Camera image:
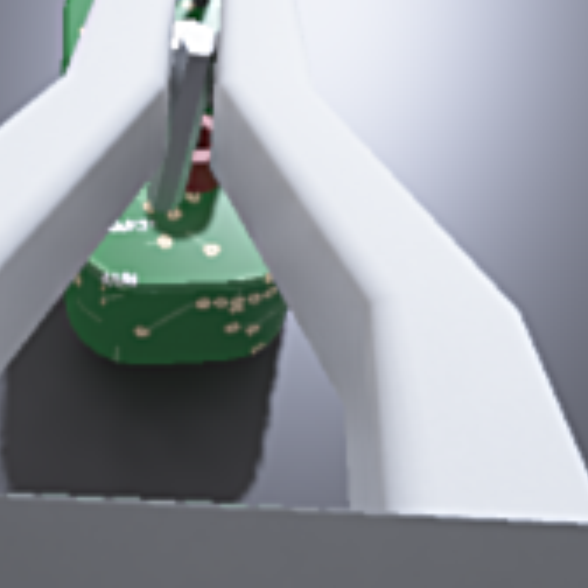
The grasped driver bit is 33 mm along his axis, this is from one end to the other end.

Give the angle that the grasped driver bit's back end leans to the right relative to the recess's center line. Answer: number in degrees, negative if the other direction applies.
4

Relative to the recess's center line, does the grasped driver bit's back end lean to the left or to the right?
Right

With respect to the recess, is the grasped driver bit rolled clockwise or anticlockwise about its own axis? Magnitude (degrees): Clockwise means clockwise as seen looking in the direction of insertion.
Hard to tell from this view: somewhere between 13° clockwise and 20° anticlockwise. I'd look again from closer, or from another side.

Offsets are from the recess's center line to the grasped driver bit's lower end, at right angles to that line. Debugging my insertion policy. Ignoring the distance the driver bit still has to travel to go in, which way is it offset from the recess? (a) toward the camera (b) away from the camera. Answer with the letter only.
a

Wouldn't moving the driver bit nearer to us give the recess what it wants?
No

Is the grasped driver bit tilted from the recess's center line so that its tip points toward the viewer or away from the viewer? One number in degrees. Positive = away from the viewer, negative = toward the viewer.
7
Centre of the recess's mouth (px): (197, 137)
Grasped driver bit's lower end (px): (163, 199)
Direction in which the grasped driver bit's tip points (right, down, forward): [-0.18, 0.64, 0.75]
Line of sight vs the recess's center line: 42°
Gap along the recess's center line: 3 mm
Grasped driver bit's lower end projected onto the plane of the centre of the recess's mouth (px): (162, 212)
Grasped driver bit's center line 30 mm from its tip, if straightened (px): (181, 31)
